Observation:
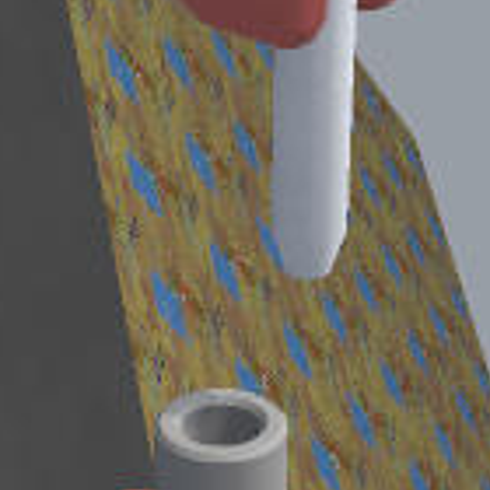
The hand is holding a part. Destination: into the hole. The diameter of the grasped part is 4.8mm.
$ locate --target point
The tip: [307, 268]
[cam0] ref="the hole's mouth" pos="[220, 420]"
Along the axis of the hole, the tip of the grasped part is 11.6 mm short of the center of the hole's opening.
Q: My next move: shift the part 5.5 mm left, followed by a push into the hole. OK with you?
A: Yes. It's already straight, so go ahead.
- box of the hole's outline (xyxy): [180, 399, 261, 442]
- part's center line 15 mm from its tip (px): [314, 49]
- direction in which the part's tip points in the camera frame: [-0.03, 0.82, 0.57]
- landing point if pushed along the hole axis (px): [302, 419]
